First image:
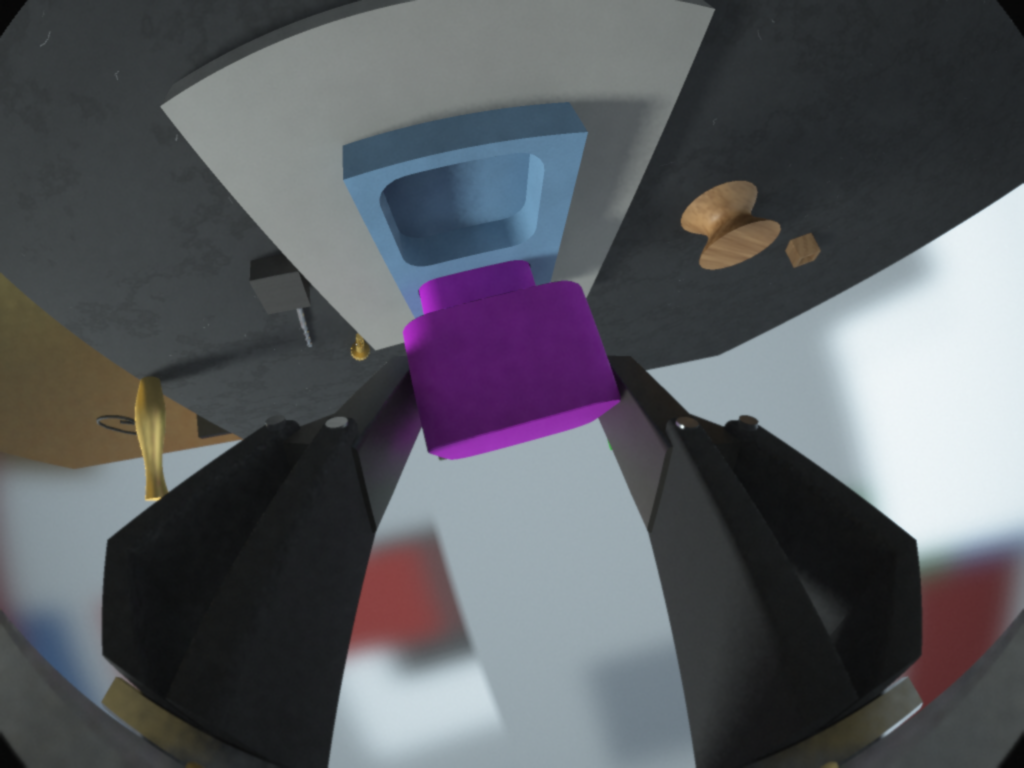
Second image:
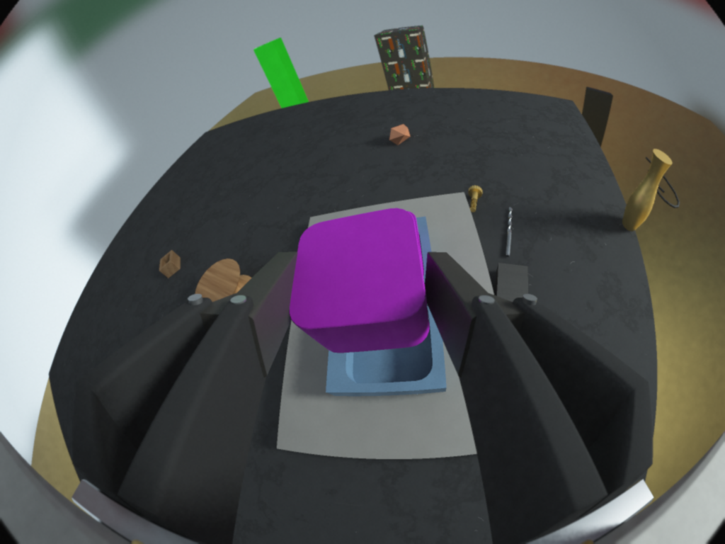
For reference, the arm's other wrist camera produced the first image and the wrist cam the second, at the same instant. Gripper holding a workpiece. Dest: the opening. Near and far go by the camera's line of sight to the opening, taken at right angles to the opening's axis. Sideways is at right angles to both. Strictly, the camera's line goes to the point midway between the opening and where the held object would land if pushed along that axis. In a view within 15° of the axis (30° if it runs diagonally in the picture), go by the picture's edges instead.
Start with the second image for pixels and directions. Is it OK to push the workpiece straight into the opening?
Not yet. Shift the workpiece 3 mm left and 6 mm closer to the camera. Then guide it straight in.
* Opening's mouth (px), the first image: x=466, y=216
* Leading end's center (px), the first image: x=495, y=332
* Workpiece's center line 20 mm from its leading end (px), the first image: x=511, y=390
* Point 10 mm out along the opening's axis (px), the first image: x=472, y=237
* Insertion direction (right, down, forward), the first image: [-0.26, -0.94, 0.21]
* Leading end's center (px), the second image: x=372, y=299
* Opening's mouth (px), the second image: x=387, y=340
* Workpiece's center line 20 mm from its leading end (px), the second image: x=362, y=280
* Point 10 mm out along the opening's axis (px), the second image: x=384, y=335
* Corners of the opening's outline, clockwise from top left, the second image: x=348, y=306, x=427, y=298, x=433, y=379, x=344, y=383
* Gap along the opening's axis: 44 mm
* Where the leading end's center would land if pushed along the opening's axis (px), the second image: x=388, y=330
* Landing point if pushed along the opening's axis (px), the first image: x=467, y=227
